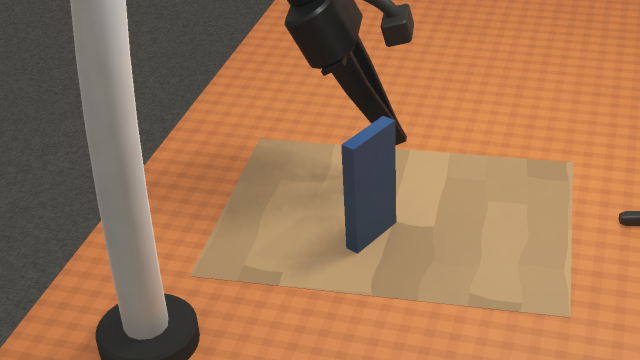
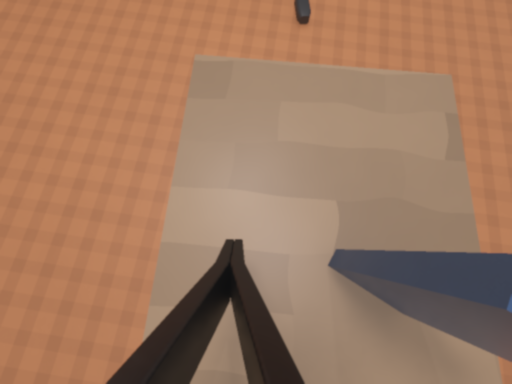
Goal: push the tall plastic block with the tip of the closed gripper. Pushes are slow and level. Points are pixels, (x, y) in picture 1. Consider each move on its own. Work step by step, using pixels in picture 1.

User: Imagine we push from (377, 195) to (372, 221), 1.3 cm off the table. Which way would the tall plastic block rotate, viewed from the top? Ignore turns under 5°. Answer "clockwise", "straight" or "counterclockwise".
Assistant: Center of mass: (370, 185)
The line of the push goes through the center of mass.
The fingertip meets that side 59° from head-on, so it slides along it, and the force ends up left of the center of mass.
That turns it clockwise.
Answer: clockwise

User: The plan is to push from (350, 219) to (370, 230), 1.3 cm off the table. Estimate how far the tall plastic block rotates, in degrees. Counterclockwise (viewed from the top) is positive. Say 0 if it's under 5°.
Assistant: Center of mass: (370, 185)
Looking along the push, its line passes 0.7 cm right of the center of mass.
Pushing on the right turns it counterclockwise.
Answer: 34

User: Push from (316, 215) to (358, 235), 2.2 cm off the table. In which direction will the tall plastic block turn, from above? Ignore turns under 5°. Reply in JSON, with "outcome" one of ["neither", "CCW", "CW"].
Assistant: Center of mass: (370, 185)
Looking along the push, its line passes 3.0 cm right of the center of mass.
Pushing on the right turns it counterclockwise.
Answer: {"outcome": "CCW"}
